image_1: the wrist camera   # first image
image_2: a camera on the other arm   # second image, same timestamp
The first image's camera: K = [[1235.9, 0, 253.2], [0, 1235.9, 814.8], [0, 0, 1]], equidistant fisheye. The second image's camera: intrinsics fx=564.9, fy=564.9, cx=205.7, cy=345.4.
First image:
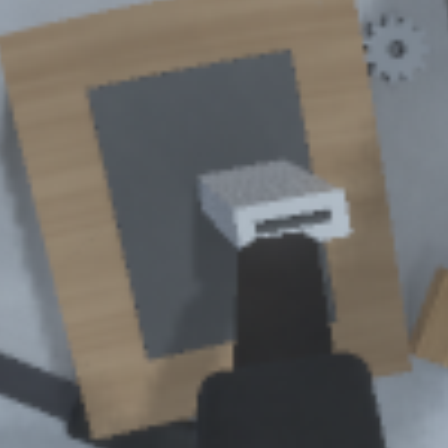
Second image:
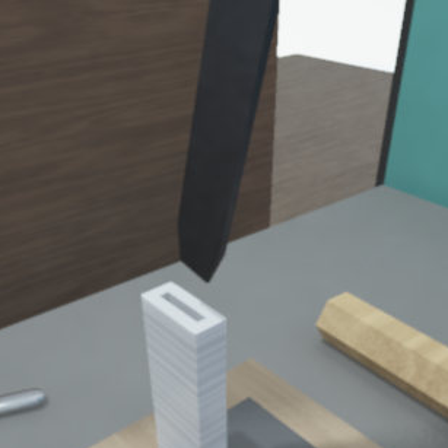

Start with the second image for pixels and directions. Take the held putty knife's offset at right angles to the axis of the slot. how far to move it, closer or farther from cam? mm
farther, 3.9 mm
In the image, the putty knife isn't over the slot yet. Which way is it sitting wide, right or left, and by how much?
Right, 3.1 mm
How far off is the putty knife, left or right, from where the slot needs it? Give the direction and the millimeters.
3.1 mm right
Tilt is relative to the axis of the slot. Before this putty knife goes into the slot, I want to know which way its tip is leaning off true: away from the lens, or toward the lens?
Away from the lens
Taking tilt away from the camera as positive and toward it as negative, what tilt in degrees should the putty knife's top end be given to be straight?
+4.9°
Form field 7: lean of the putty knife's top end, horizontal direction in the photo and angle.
Right, 10.5°
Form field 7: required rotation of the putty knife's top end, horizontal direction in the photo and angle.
Left, 10.5°
